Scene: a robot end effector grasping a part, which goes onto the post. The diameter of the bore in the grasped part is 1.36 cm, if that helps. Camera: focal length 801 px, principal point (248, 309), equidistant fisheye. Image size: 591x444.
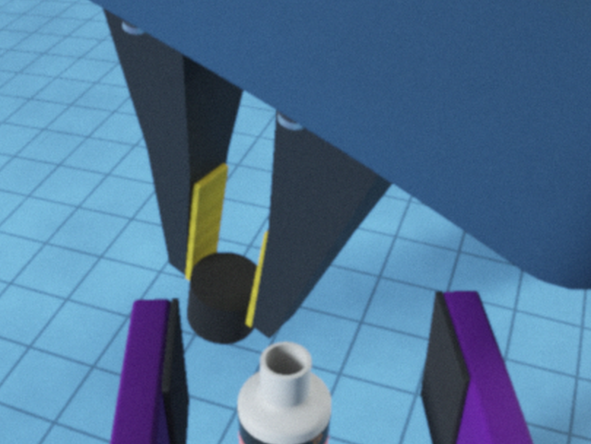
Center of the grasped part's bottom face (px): (221, 315)
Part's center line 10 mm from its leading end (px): (225, 291)
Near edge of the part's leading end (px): (220, 345)
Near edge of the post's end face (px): (286, 378)
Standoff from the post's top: 2.1 mm
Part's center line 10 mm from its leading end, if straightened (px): (220, 285)
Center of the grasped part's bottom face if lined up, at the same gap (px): (286, 353)
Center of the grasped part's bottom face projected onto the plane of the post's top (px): (222, 321)

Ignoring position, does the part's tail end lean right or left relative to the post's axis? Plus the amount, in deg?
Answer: Right, 8°

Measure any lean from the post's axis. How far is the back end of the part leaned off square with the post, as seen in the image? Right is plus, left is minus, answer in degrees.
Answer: 8°

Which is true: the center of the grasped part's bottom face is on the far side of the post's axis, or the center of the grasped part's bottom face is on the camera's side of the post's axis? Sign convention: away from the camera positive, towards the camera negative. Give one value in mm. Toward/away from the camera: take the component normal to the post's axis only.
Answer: +13.5

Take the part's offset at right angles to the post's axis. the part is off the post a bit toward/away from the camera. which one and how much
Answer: away, 13.5 mm

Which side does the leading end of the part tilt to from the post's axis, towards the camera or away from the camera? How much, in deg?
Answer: Away, 11°

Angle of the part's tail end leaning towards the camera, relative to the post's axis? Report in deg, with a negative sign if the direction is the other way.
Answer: +11

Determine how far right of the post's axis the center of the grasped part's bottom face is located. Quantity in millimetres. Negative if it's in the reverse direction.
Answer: -15.5

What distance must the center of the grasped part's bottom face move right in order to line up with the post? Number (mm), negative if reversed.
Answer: +15.5
